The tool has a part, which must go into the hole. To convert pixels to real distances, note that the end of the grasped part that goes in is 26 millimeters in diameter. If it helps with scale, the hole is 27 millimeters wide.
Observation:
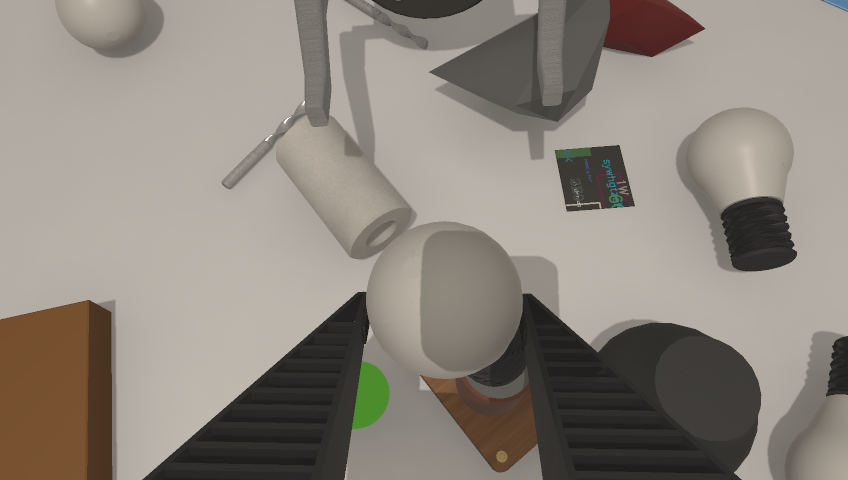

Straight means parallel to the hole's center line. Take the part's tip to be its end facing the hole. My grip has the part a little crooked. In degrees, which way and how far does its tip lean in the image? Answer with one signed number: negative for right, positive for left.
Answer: -21°
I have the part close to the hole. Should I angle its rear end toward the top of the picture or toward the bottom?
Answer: Bottom
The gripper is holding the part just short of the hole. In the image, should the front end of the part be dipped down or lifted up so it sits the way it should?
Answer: up
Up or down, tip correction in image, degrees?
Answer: Up 5°
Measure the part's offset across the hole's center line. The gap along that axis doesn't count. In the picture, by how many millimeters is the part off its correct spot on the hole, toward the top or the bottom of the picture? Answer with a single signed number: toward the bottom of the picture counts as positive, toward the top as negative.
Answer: -1.9 mm
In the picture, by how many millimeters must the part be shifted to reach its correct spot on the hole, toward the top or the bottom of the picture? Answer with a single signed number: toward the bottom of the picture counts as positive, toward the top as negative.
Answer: +1.9 mm
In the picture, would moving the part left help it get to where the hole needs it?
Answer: No
